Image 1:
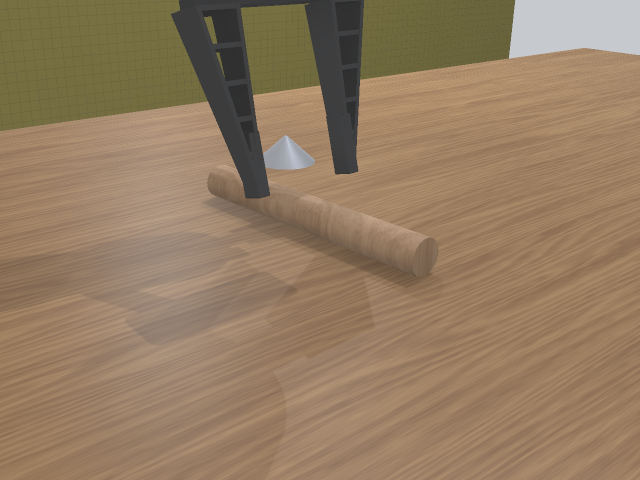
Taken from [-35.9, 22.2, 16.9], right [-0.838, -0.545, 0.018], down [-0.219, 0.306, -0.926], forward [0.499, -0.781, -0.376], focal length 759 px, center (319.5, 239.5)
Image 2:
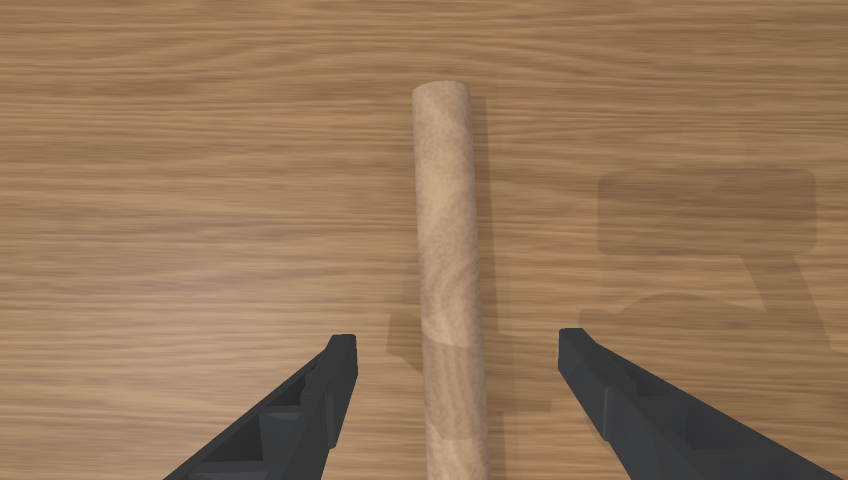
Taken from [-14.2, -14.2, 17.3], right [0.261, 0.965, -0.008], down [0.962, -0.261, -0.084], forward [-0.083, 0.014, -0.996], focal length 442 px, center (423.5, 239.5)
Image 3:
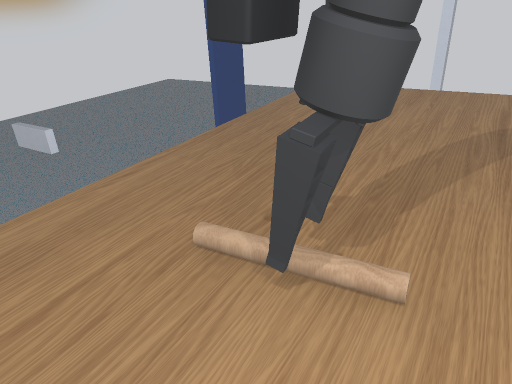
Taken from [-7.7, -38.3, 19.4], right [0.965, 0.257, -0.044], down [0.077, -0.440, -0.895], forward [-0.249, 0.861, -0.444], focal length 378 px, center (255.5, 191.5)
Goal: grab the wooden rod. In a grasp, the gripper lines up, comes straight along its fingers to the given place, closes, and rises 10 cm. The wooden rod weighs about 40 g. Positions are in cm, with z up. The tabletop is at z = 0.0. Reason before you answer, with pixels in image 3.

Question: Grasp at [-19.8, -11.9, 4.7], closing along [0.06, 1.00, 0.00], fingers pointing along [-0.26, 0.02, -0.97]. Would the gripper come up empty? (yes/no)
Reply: Open fingertips: [188, 217] and [220, 183]
Their height above the table: 4.7 cm
Way in: clear.
Between the pads: nothing. They close 2.4 cm short of it.
Answer: yes
